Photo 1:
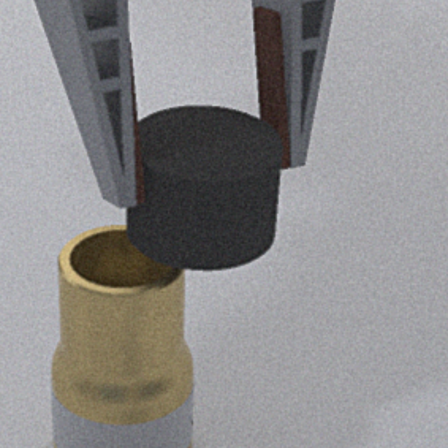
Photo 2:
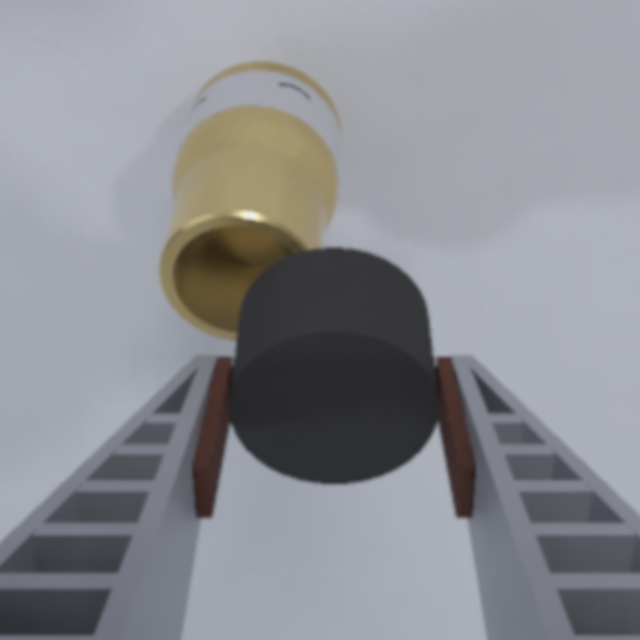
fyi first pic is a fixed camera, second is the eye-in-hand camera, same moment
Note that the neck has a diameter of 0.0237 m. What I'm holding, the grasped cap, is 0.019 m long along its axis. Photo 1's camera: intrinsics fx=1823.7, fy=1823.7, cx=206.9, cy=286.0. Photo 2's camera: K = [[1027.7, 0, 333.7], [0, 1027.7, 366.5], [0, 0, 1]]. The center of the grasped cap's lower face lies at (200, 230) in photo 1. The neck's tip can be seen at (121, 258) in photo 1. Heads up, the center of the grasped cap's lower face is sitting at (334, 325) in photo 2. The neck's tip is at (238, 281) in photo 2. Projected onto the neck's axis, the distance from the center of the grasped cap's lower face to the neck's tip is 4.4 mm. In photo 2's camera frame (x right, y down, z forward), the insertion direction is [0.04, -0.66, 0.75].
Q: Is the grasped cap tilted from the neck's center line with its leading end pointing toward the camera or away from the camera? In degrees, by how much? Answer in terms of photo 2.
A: 0°
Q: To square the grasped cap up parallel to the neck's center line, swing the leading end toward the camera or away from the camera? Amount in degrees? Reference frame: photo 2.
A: 0°
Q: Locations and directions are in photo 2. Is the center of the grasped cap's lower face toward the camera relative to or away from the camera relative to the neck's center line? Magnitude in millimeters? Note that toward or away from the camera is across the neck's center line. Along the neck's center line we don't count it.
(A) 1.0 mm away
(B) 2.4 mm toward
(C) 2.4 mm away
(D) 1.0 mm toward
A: C
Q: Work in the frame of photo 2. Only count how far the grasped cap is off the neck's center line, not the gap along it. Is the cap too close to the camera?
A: No.
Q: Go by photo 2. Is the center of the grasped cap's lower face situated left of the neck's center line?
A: No
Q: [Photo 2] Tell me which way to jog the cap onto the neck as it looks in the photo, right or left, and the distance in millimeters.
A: Left, 14.6 millimeters
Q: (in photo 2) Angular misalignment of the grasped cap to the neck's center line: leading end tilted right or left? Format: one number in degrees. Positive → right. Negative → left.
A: -2
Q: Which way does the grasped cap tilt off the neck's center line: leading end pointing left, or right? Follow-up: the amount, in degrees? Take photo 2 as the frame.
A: Left, 2°
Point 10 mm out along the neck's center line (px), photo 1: (121, 212)
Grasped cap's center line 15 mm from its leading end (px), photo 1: (204, 160)
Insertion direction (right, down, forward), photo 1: [-0.02, 0.82, 0.57]
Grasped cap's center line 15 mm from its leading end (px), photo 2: (334, 394)
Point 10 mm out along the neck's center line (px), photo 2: (231, 324)
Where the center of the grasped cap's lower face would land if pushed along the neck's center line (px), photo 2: (335, 306)
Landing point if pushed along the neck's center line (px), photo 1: (200, 250)
